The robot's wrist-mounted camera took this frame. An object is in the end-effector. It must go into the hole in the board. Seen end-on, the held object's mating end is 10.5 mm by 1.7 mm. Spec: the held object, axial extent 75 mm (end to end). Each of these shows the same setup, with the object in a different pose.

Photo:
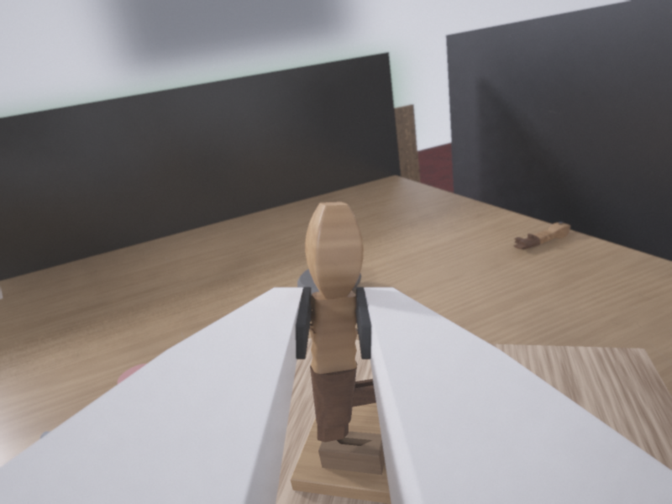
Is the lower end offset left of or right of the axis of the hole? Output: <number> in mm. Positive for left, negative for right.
5.3

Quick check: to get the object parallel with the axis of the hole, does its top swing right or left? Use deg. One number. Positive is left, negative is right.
9.9

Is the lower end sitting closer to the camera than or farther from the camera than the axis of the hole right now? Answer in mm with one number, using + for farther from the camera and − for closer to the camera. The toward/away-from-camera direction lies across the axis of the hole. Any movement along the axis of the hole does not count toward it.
-0.3
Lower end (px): (333, 439)
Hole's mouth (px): (351, 441)

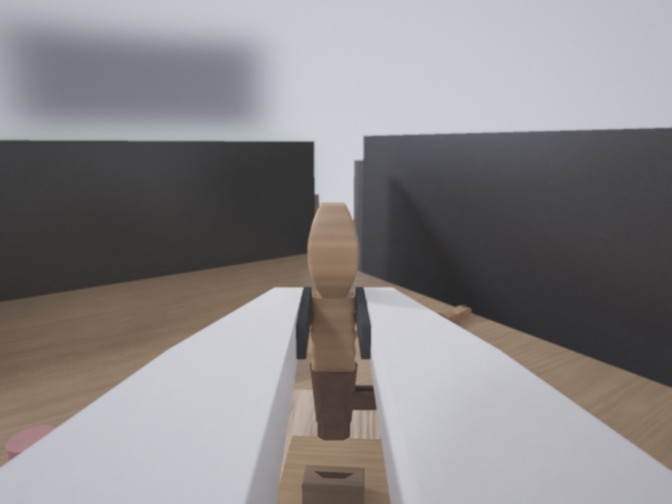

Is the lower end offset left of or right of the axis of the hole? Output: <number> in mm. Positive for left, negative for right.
0.0

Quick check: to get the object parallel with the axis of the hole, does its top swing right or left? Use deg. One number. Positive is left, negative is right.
-0.1

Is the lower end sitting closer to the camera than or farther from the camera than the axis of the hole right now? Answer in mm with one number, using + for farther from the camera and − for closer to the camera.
-0.3
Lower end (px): (333, 438)
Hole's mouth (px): (333, 475)
